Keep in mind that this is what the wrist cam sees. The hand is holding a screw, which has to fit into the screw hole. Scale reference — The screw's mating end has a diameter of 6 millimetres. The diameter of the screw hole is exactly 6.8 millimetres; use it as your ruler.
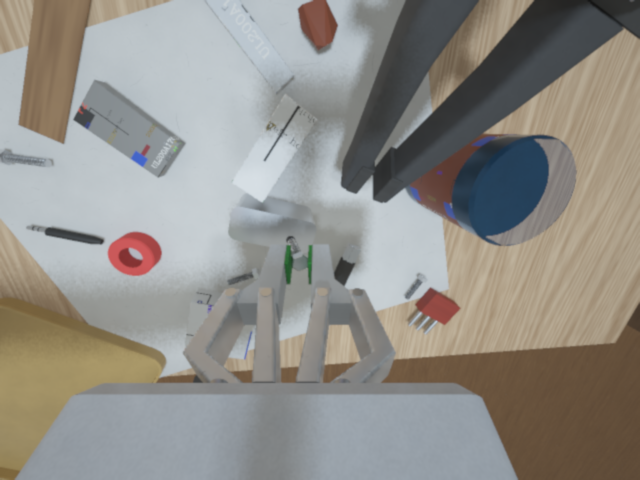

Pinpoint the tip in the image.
(292, 242)
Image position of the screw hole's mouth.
(290, 240)
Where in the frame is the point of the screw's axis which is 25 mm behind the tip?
(299, 259)
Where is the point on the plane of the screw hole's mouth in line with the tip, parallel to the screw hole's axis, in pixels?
(291, 230)
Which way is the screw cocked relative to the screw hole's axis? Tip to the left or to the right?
Left
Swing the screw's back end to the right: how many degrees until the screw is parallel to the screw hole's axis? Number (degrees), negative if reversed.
-8.5
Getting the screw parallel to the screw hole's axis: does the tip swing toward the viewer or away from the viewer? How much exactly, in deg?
Away, 0.3°
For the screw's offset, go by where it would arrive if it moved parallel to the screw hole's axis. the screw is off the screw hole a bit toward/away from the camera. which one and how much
toward, 7 mm
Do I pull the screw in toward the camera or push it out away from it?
Push it out away from the camera, 7 mm.
